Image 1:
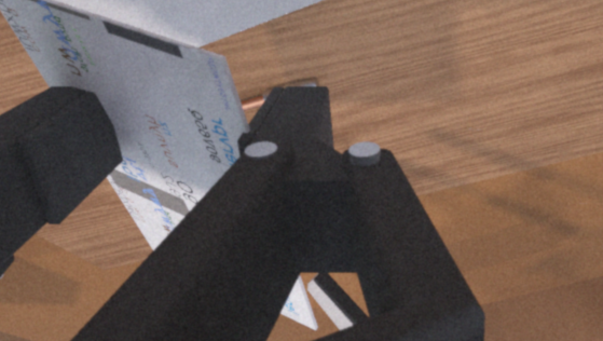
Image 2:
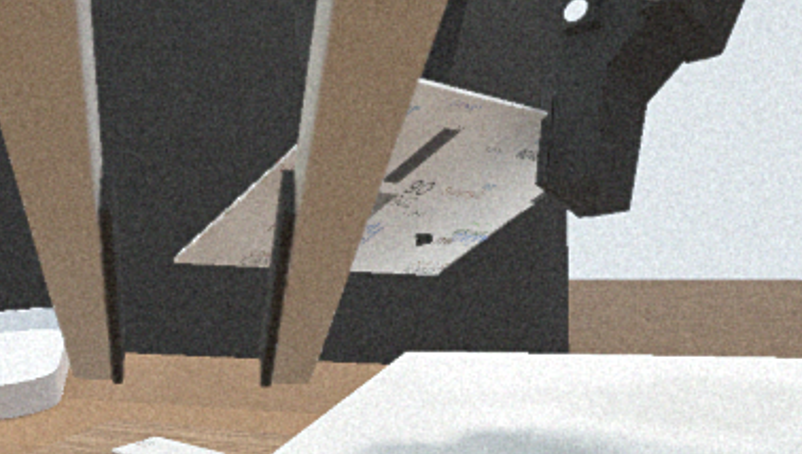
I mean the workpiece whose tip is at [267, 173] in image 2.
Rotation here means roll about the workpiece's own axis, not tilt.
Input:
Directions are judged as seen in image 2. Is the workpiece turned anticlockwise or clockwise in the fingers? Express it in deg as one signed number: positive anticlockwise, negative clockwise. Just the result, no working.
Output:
26
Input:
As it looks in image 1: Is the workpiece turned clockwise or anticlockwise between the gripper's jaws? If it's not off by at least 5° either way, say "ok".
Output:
clockwise
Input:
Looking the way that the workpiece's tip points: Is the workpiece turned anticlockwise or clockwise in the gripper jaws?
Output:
clockwise
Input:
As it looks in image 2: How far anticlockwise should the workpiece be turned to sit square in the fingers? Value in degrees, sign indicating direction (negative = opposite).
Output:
-26
